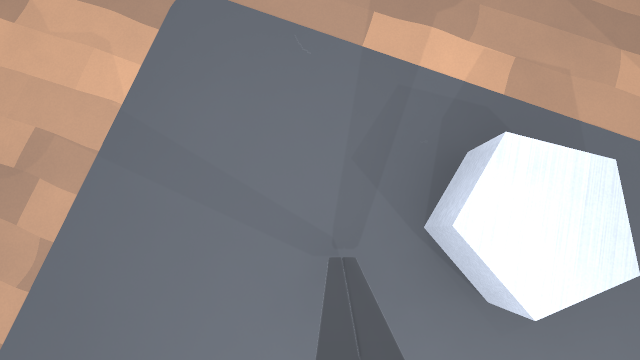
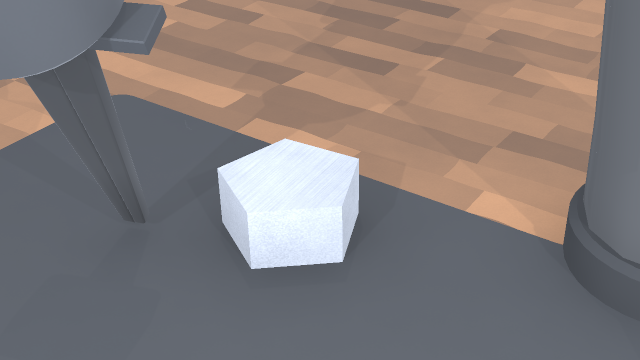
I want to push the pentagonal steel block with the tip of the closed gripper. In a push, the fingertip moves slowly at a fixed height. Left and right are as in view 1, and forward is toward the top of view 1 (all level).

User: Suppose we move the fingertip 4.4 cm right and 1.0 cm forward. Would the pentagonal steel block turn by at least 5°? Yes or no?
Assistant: No
